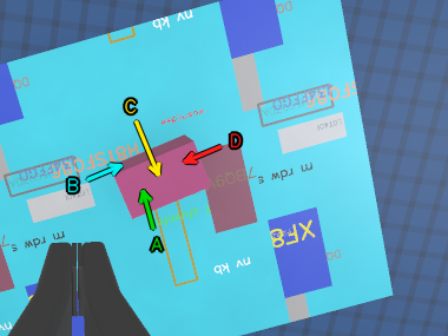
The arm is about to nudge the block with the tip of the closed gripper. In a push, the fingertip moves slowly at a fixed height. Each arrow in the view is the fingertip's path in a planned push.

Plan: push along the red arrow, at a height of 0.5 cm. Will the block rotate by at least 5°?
No
